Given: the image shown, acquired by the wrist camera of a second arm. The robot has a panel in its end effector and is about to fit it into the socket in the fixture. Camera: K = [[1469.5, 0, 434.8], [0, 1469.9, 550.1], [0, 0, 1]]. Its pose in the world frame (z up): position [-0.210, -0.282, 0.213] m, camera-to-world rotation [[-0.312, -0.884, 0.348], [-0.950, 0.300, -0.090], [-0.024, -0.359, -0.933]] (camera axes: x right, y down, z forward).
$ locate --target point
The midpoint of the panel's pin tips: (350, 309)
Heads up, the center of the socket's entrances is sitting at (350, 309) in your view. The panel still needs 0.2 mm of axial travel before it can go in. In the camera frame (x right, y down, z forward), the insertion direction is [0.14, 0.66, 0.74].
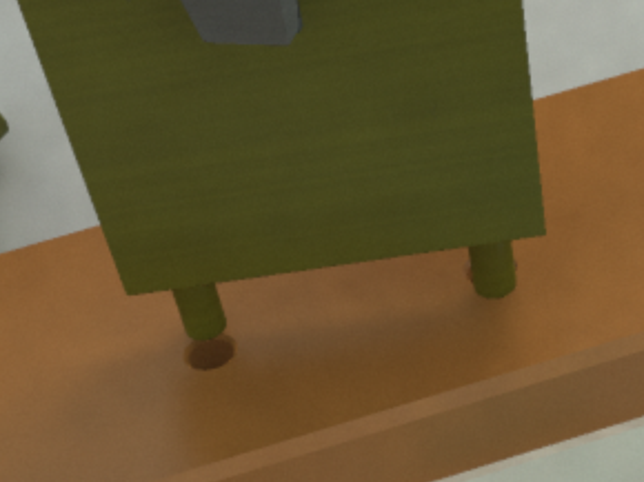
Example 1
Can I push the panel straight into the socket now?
No. Roll the panel 13.6° counterclockwise, as seen from its rear end. Then push it straight in.
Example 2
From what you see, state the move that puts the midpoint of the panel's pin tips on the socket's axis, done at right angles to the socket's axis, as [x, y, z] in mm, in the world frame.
[0.1, -0.1, 0.0]
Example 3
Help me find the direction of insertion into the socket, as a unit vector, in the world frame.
[-0.37, 0.00, -0.93]
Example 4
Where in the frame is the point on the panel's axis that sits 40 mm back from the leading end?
(291, 55)
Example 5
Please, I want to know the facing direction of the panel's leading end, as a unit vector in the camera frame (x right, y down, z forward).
[0.14, 0.66, 0.74]
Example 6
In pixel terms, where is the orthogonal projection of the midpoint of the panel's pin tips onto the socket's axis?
(350, 308)
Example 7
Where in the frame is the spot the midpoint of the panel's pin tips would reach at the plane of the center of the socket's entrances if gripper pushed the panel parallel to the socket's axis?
(350, 309)
